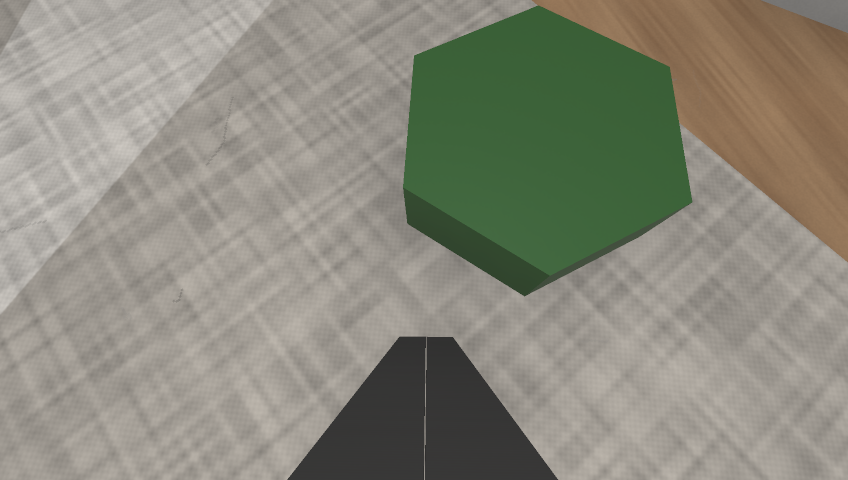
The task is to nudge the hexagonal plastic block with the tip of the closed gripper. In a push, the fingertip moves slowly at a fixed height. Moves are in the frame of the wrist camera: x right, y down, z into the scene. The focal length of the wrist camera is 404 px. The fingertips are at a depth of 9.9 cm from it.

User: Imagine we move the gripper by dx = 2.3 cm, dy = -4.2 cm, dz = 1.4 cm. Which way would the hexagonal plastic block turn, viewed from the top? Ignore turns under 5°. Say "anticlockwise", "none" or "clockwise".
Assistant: none

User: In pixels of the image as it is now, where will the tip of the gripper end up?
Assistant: (507, 192)

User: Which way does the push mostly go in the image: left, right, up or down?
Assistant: up

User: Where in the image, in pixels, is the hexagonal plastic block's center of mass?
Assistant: (531, 149)

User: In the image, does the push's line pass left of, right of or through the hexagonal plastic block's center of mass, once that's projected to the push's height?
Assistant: Through it
